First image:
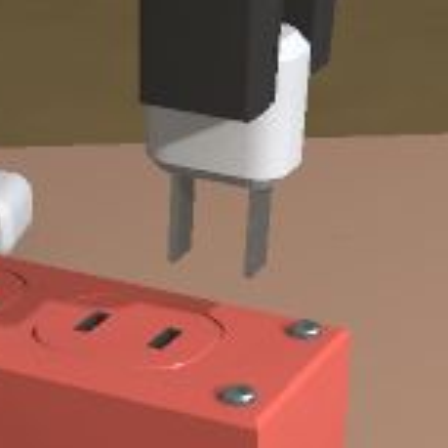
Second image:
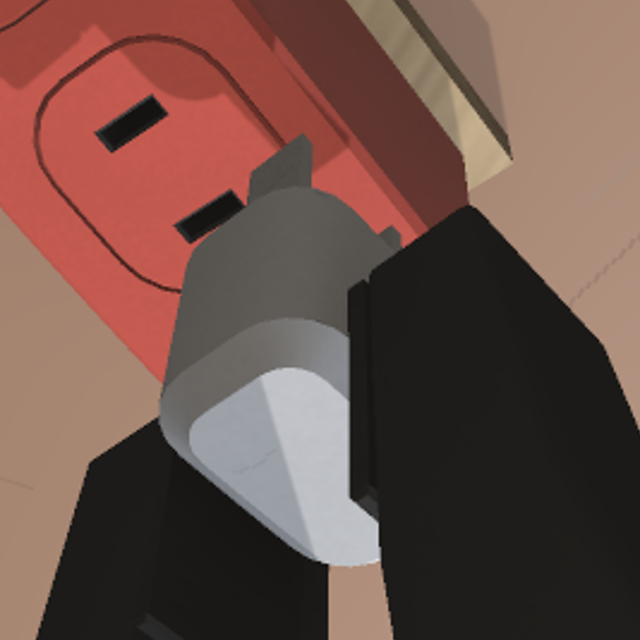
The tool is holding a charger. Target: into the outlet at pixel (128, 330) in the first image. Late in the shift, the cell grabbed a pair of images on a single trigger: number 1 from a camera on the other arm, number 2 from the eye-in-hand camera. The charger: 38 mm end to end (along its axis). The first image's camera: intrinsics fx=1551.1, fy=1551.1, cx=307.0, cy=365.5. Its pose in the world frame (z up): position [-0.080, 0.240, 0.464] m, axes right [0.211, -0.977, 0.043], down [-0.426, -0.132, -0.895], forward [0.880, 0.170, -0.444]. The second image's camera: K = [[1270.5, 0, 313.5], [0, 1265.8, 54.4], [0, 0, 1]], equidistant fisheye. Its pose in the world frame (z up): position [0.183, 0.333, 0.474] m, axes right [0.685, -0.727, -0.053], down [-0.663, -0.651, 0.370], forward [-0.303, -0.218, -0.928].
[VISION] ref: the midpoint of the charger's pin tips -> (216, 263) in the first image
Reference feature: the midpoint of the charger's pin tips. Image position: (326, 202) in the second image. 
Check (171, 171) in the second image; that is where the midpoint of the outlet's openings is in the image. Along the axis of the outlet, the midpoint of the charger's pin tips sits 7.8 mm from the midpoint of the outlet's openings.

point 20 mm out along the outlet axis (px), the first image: (127, 208)
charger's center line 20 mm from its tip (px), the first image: (224, 142)
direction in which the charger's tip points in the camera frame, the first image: [-0.08, 0.89, 0.44]
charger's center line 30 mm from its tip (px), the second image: (322, 403)
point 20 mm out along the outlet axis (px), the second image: (135, 275)
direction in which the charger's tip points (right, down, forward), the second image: [0.02, -0.39, 0.92]
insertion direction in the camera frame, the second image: [0.05, -0.37, 0.93]
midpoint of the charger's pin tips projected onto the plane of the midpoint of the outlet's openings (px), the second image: (330, 164)
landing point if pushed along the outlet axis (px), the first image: (216, 308)
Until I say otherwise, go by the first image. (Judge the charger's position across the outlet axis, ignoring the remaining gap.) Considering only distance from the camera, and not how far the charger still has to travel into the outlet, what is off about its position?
It is too far from the camera
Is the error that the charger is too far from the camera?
Yes
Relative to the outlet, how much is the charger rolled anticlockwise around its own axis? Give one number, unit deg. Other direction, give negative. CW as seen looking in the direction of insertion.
4
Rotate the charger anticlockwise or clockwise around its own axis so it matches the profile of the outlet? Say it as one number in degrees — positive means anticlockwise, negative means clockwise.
-4
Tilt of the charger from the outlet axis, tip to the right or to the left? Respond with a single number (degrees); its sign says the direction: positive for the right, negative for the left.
-2
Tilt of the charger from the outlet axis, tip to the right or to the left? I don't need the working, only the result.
left
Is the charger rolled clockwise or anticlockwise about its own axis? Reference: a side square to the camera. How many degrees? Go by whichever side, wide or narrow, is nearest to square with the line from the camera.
clockwise, 20°
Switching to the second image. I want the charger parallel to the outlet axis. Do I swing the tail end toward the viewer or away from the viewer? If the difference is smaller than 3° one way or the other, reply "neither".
neither
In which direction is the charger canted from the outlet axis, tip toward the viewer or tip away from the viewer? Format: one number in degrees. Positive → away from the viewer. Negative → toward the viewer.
-1
